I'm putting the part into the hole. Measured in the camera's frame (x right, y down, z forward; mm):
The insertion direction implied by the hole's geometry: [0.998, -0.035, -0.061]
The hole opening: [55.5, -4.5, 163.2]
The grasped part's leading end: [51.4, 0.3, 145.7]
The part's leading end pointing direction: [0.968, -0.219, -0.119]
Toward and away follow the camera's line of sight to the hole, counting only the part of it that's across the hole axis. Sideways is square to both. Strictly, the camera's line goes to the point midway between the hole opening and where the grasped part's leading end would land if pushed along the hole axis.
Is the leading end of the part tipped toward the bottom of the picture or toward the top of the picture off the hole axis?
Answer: up
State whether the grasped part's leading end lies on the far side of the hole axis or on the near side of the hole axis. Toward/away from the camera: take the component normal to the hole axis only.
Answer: near side
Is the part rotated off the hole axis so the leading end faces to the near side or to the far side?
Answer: near side
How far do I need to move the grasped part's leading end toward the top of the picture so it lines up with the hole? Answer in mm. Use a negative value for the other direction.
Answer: 5
